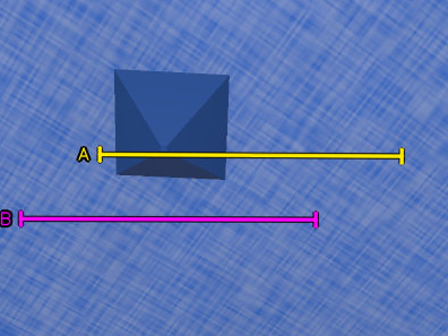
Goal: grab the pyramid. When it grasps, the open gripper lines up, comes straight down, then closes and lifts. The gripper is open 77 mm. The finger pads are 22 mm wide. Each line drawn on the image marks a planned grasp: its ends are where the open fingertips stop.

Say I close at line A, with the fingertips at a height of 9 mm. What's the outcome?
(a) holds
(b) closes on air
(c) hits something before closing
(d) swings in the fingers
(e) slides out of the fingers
e
